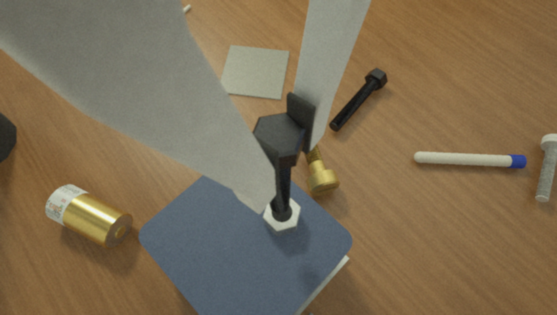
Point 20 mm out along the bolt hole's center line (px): (281,198)
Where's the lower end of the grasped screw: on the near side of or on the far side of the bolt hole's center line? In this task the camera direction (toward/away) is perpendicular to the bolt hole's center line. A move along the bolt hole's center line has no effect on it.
Near side
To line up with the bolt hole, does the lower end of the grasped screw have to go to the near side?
No
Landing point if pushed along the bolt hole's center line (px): (279,215)
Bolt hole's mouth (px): (281,211)
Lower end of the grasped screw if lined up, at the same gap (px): (281,201)
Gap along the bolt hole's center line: 16.8 mm
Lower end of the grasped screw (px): (279,204)
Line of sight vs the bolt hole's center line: 18°
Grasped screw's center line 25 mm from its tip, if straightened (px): (278,185)
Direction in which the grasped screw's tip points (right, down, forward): [0.01, 0.45, 0.89]
